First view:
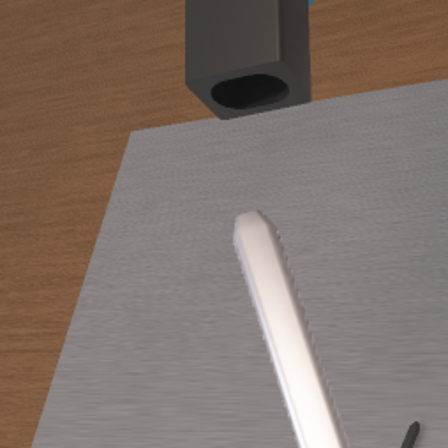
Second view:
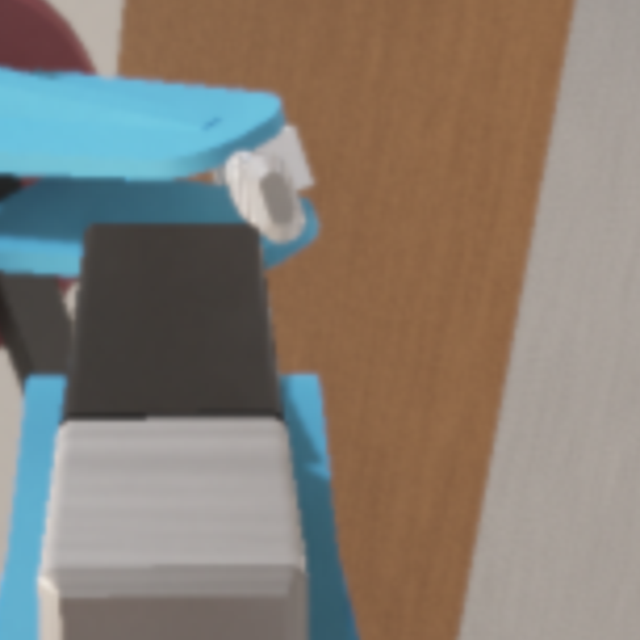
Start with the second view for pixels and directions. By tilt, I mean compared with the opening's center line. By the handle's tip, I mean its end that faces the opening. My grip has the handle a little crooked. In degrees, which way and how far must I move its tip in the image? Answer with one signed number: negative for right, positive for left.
2°
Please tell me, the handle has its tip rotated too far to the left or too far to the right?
Too far to the right.
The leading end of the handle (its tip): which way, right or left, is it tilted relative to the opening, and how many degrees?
Right, 2°
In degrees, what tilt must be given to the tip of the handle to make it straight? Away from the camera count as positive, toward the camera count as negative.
+17°
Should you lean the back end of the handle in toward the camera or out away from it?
toward
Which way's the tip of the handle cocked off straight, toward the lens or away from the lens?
Toward
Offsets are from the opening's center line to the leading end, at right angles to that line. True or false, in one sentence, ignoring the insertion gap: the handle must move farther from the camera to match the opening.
True, it must move farther from the camera.
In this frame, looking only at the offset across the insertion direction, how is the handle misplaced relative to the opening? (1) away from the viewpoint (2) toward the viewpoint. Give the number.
2
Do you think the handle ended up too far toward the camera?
Yes
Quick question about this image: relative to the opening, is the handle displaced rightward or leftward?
It's displaced rightward.
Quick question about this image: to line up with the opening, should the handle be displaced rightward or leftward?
It should be displaced leftward.
